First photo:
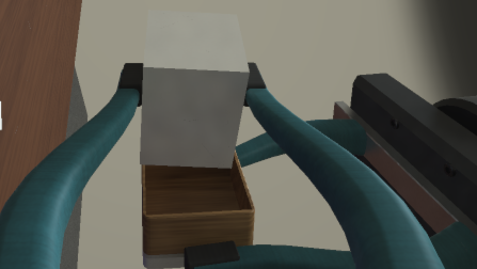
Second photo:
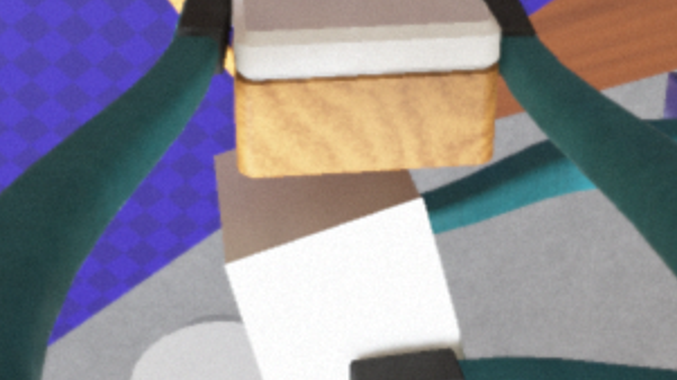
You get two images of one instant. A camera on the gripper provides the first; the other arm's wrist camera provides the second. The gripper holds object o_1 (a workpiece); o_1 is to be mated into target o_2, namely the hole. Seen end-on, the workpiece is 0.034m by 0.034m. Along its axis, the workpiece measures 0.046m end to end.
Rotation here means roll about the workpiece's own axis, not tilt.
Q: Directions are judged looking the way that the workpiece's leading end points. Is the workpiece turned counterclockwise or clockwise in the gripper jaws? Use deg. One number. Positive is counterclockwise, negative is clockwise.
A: 0
